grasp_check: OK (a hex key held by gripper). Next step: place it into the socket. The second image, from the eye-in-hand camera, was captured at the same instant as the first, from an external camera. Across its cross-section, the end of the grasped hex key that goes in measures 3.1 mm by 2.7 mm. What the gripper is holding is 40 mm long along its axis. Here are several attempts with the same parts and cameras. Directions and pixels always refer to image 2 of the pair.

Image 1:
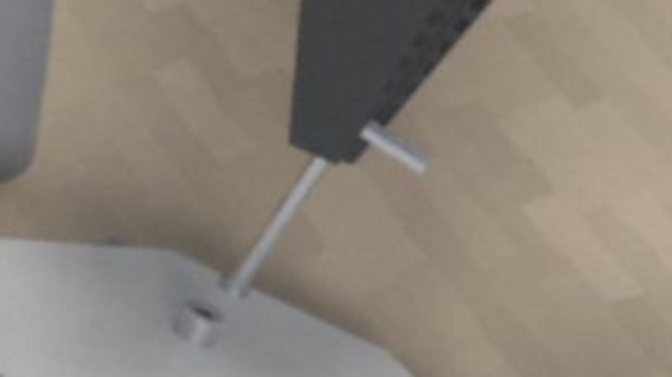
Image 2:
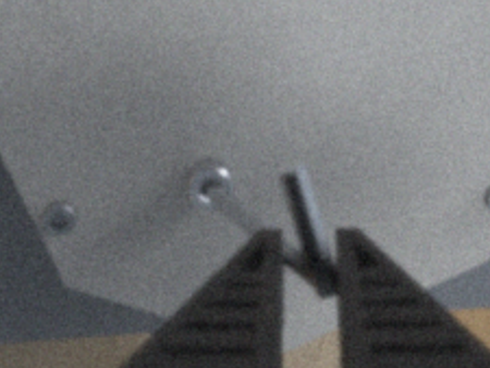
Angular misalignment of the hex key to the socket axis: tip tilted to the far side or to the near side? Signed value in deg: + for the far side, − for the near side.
9

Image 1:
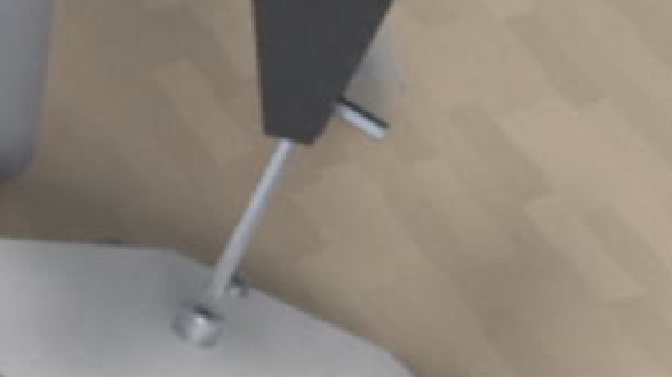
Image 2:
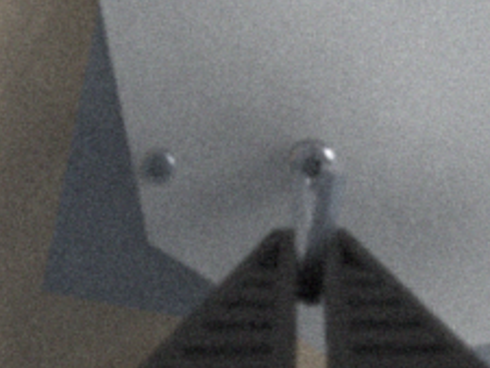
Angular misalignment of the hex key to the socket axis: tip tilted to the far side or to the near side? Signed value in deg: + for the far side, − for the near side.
0

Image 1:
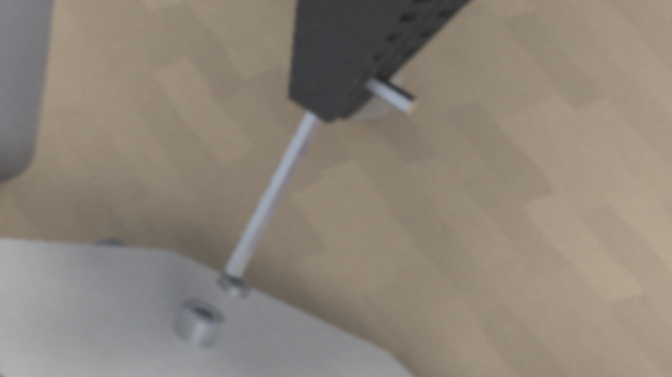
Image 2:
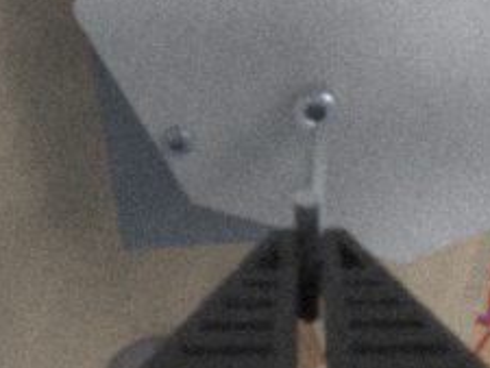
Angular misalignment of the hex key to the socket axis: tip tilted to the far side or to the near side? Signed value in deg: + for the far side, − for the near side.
0

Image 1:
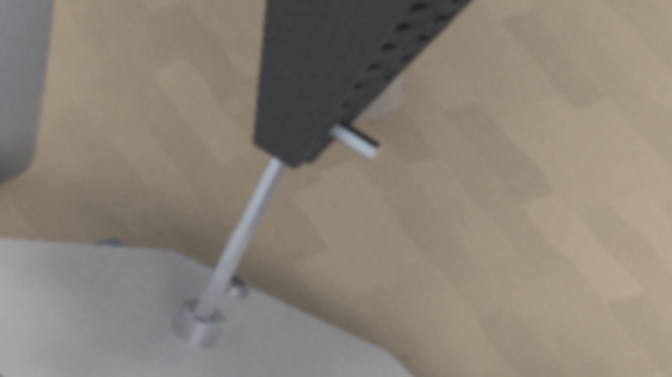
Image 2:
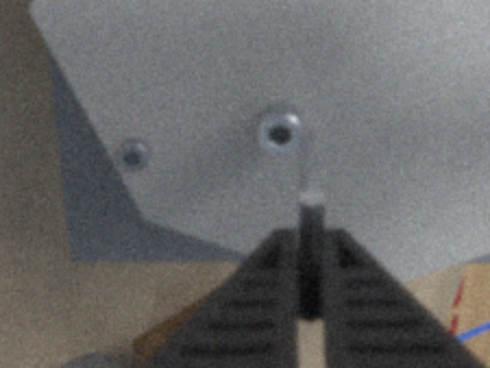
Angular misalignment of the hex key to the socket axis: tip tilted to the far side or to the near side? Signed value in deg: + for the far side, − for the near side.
0

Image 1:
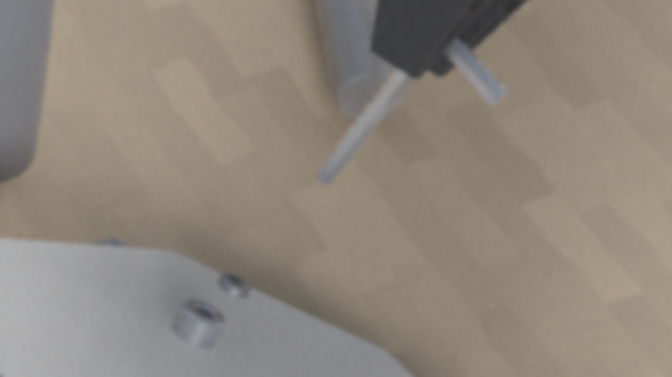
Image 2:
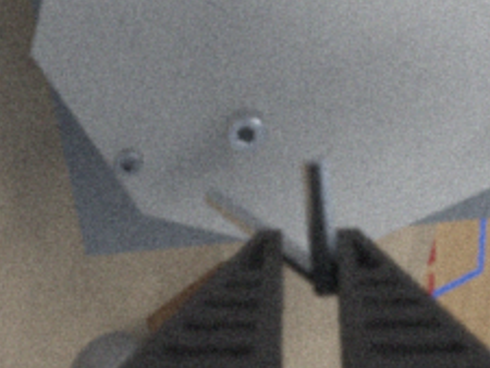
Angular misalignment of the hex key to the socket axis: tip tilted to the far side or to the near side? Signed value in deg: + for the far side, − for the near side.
22

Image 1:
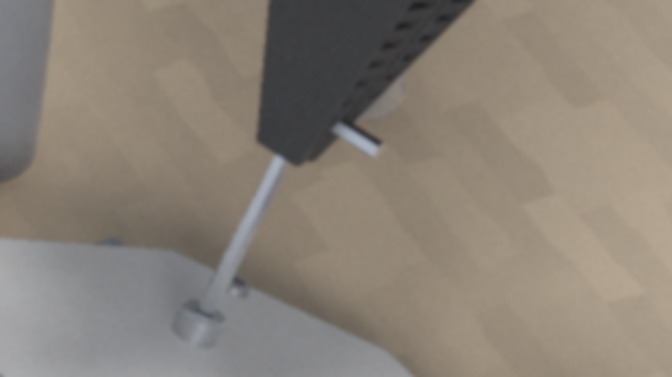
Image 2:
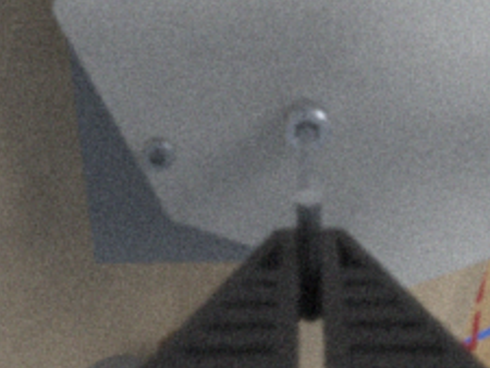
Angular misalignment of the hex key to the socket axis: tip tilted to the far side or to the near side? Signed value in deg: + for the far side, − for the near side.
0
